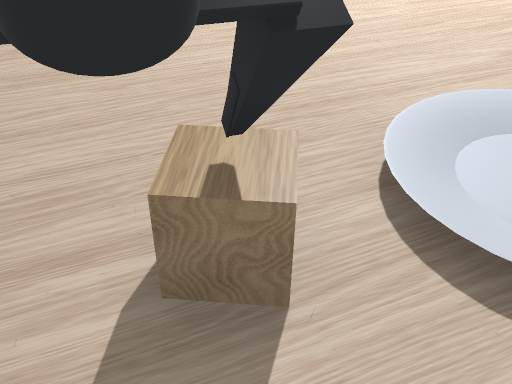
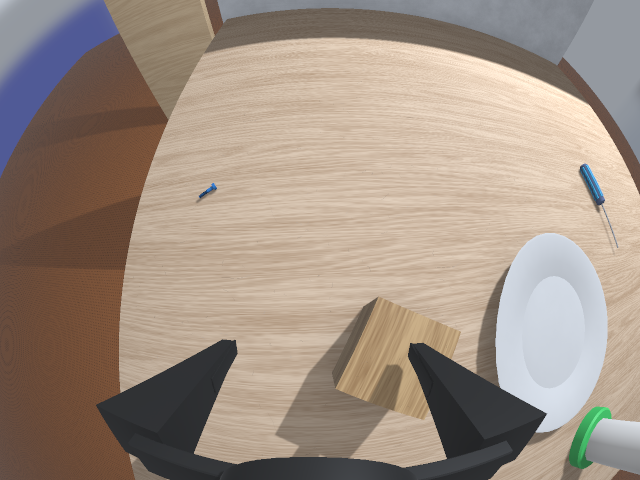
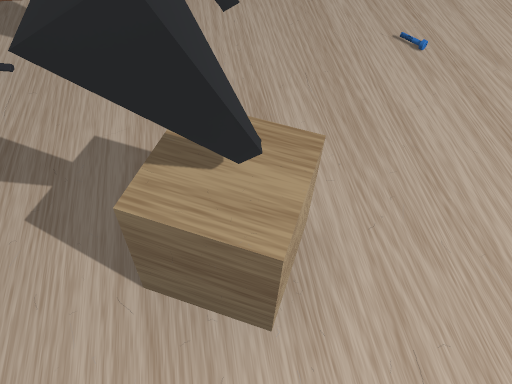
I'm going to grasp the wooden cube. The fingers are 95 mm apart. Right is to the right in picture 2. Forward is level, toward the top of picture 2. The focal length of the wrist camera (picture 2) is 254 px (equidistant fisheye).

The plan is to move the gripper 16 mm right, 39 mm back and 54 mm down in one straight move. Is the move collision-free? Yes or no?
No
